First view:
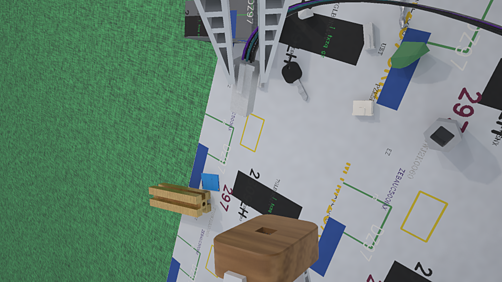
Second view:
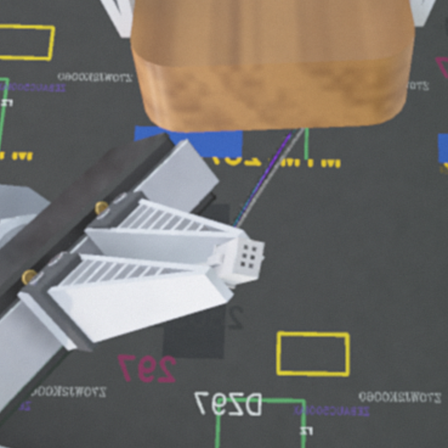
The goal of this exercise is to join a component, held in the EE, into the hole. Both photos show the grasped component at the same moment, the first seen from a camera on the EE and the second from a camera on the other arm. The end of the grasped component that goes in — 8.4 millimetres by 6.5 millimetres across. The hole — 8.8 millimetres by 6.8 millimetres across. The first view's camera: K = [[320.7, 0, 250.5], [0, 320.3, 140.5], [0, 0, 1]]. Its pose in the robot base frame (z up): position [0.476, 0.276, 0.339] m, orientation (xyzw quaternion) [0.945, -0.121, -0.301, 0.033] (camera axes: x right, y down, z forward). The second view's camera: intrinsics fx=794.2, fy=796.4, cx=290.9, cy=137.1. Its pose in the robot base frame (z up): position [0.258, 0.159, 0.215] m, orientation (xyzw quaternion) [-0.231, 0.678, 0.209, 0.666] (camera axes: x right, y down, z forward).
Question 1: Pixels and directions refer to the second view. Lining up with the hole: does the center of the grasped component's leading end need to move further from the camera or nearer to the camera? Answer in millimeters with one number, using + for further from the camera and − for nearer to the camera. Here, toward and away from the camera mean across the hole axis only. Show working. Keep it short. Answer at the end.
The second view: leading end at (248, 257), hole at (274, 60)
The first view: leading end at (241, 111), hole at (266, 230)
Let g be the gap along the axis, d the offset away from the second view's camera, and s the offset to the right in the second view
s ≈ -8.0 mm
In the second view it looks 45.4 mm out along the axis: 0.72 g - 0.69 d - 0.03 s = 45.4
In the first view it looks -9.4 mm across the axis (right is positive): 0.8 d + 0.6 s = -9.4
Solving: g = 57.2 mm, d = -5.8 mm
Answer: 5.8

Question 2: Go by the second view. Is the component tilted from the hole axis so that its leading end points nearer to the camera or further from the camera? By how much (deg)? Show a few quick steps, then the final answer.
Leading end at (248, 257)
20 mm back along its center line: (227, 265)
If it were straight, that would be at (252, 300)
The difference has a component of 30.8 px further from the camera
At about 3.44 px/mm, that's 30.8 / 3.44 = 9.0 mm
Its rear end leans asin(9.0 / 20) = 27° that way, so its leading end points nearer to the camera
Answer: nearer, 27°

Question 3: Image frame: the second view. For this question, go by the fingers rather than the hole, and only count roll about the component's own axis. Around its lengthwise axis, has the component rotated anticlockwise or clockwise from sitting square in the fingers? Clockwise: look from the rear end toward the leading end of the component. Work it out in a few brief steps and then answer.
Across its leading end, its midline runs from (244, 275) to (251, 239)
Square in the fingers, that would run from (236, 270) to (260, 244)
So it's rolled about 32° clockwise
Answer: clockwise

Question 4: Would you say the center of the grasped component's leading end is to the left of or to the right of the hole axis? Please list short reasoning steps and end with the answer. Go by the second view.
Leading end at (248, 257), hole at (274, 60)
Gap along the axis ≈ 57.1 mm
Pushed straight in, it lands at (231, 86)
Its miss has a component of 44.1 px to the left
Scale that way ≈ 5.5 px/mm
Offset = 44.1 / 5.5 = 8.0 mm
Answer: left

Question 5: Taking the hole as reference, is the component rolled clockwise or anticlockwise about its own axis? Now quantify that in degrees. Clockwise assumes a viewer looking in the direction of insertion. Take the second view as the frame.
anticlockwise, 9°

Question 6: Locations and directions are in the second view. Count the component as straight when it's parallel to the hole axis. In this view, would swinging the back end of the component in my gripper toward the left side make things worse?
Yes

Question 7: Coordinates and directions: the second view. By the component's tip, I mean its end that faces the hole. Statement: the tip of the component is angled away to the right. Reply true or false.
true
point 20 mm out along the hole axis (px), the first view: (264, 189)
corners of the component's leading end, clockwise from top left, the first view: (229, 111), (237, 106), (252, 112), (245, 118)
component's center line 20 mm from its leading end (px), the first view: (247, 70)
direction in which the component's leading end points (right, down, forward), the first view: [-0.14, 0.81, 0.57]
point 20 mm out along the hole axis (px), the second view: (276, 132)
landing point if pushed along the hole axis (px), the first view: (246, 233)

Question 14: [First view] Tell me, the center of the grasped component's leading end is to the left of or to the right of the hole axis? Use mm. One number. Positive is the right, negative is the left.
-9.5

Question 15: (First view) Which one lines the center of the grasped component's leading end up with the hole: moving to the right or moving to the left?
right
